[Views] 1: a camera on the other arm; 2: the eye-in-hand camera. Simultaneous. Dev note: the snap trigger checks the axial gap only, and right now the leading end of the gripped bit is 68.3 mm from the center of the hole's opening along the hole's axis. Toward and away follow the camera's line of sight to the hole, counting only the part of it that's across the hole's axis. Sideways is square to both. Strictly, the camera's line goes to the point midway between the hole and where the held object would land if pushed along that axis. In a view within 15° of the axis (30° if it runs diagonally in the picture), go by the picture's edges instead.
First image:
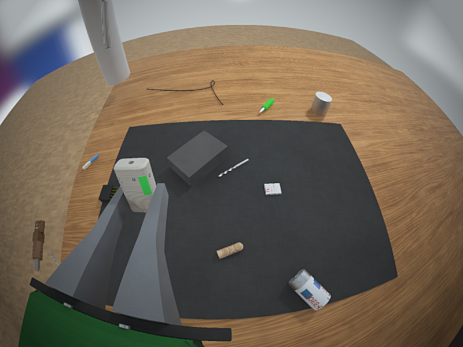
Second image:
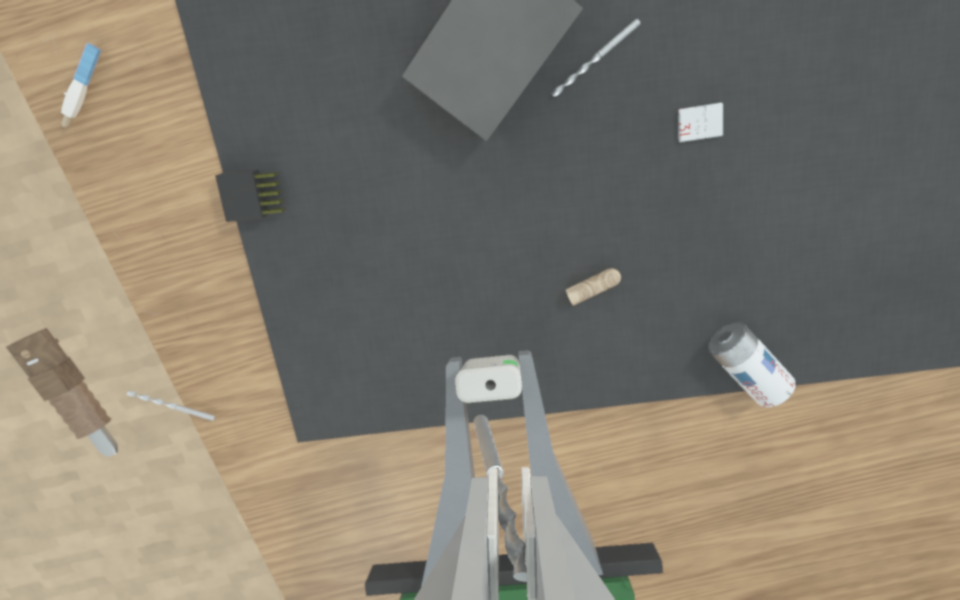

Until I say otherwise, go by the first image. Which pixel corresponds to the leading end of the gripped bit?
(107, 47)

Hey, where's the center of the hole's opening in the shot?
(131, 162)

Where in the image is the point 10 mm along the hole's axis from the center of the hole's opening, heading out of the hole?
(126, 148)

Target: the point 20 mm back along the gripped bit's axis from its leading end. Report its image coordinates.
(104, 11)

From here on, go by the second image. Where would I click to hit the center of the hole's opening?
(490, 385)

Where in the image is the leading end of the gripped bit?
(480, 420)

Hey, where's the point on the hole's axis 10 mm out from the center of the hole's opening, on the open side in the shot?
(489, 389)

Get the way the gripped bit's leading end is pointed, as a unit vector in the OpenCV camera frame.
[-0.12, -0.25, 0.96]

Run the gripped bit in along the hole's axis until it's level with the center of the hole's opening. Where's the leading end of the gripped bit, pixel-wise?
(490, 381)

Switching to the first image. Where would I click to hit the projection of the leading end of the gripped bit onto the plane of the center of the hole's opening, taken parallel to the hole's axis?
(132, 161)

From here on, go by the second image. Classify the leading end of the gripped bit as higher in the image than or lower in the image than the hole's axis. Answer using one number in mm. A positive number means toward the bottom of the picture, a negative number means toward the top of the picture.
-1.3

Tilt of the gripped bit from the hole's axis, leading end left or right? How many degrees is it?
left, 10°

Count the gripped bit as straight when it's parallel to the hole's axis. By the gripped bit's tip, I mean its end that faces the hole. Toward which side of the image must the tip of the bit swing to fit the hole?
Right

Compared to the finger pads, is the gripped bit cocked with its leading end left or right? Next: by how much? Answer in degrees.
left, 9°

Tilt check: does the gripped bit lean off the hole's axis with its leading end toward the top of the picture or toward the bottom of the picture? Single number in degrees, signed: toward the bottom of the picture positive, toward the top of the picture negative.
-14

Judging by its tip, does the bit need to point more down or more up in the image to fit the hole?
down
